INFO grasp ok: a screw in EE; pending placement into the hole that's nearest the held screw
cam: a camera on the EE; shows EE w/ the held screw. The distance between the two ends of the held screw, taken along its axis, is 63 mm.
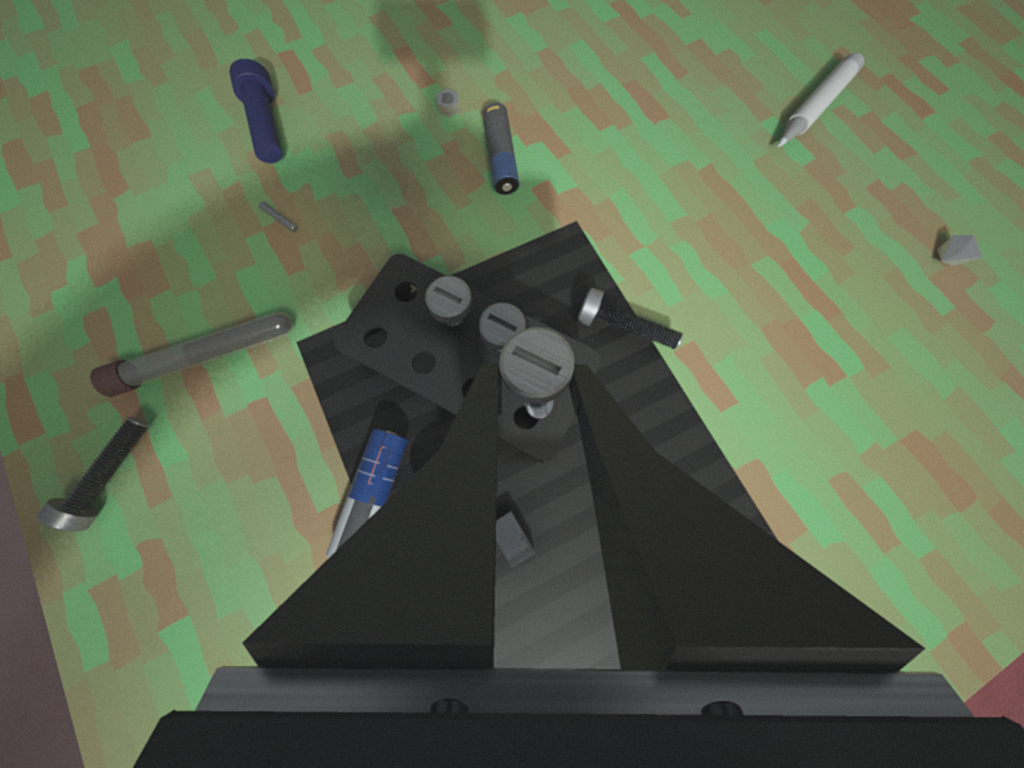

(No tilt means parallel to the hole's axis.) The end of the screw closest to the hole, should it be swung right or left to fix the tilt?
It should be swung left.
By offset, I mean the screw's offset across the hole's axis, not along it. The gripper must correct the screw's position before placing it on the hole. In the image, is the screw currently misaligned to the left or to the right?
To the right
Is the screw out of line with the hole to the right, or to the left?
right
